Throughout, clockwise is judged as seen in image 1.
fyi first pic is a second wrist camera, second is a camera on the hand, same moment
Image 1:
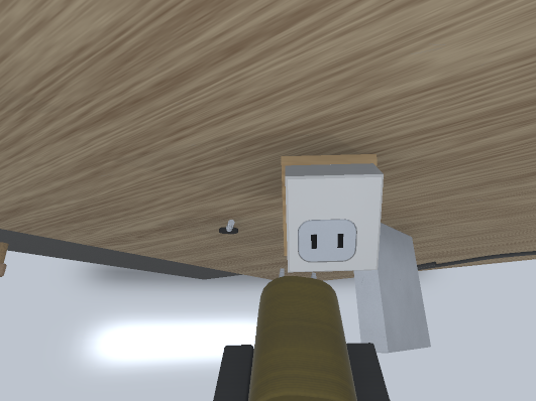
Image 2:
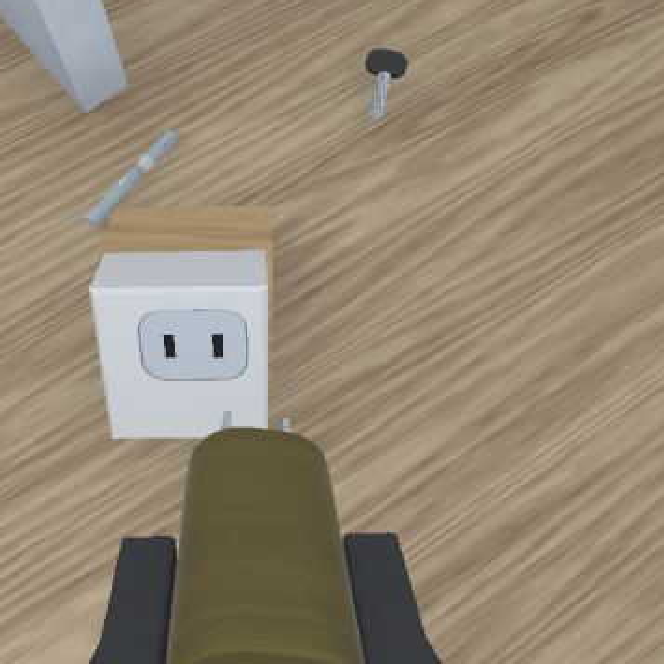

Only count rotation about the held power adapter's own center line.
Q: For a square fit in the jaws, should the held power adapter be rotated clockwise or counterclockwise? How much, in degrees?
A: Counterclockwise, 10°
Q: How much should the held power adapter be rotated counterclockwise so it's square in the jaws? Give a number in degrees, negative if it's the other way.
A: 10
